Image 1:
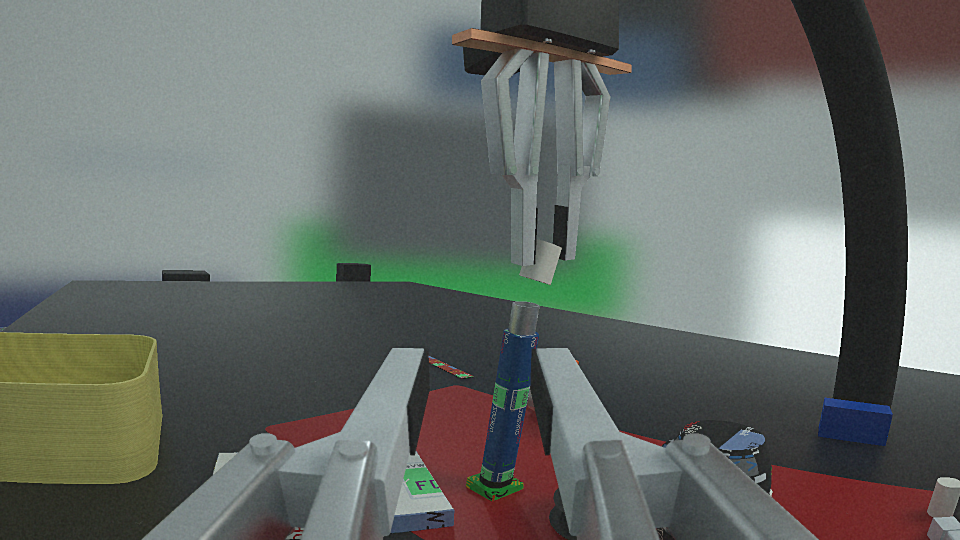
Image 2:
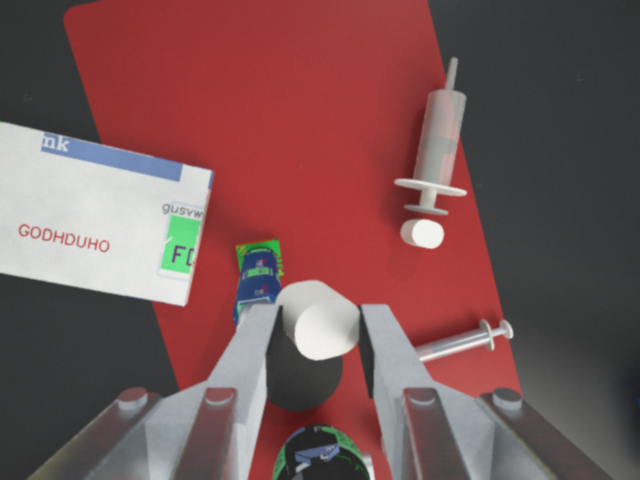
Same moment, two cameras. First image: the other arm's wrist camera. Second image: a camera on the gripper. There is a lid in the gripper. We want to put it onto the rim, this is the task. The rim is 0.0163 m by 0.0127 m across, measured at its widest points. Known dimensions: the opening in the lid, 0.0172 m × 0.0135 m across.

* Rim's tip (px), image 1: (526, 304)
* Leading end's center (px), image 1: (534, 280)
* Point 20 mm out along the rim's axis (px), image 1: (531, 269)
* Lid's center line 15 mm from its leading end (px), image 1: (542, 256)
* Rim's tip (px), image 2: (259, 331)
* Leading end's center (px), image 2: (304, 305)
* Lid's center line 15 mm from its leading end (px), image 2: (319, 320)
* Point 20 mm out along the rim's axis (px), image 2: (258, 356)
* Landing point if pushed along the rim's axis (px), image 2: (301, 295)
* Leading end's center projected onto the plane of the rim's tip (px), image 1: (531, 298)

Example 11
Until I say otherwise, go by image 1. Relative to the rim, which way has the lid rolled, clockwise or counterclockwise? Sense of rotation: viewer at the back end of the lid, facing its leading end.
Clockwise

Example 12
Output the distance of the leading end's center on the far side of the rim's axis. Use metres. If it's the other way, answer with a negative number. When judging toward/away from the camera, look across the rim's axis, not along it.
0.0202

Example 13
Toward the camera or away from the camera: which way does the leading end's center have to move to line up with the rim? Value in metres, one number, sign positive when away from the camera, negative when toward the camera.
-0.0202

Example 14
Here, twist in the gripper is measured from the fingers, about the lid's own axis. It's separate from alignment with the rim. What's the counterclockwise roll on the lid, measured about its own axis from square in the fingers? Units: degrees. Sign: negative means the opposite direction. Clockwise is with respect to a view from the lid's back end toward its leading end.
4.5

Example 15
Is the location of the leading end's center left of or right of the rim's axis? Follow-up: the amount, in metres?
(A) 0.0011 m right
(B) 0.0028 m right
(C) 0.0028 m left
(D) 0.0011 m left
B

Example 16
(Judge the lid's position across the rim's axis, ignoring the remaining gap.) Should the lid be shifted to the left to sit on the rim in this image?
Yes

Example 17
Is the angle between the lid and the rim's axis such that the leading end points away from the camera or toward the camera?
Toward

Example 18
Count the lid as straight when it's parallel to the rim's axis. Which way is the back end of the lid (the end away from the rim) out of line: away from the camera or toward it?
Away from the camera

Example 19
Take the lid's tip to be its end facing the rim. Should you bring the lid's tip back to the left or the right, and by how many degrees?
The right, 8.3°

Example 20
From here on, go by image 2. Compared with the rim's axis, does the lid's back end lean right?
Yes

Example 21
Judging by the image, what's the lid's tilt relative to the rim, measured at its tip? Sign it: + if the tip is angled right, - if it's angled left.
-12.1°
